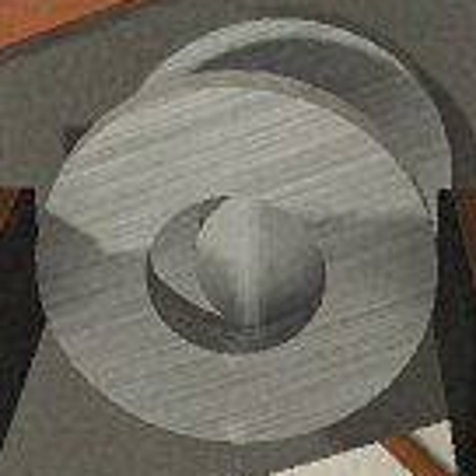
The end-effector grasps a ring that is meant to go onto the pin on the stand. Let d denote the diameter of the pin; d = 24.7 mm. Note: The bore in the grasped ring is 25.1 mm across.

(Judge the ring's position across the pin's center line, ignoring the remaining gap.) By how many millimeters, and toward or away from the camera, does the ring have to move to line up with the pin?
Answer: 1.6 mm away from the camera.

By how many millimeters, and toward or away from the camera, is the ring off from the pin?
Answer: 1.6 mm toward the camera.

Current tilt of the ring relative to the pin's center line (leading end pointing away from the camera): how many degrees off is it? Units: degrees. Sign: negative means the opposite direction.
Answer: 0

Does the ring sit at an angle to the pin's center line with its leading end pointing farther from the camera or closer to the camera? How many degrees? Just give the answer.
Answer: 0°

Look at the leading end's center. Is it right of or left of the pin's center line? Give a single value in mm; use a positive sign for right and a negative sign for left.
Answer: -6.0

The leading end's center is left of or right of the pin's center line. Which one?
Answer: left

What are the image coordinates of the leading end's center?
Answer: [237, 254]

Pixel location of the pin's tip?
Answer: [278, 262]

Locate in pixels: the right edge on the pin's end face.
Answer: [363, 268]

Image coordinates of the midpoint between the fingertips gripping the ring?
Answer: [236, 257]

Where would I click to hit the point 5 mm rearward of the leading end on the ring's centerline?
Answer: [236, 270]

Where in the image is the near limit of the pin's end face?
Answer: [285, 185]

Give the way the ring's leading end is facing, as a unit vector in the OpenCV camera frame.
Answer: [0.00, -0.31, 0.95]

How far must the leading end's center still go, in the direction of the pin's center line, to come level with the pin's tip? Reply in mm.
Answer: 1.5 mm

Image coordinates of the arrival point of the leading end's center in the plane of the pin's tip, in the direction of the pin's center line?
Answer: [238, 249]

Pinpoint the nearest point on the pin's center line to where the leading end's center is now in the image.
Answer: [278, 267]
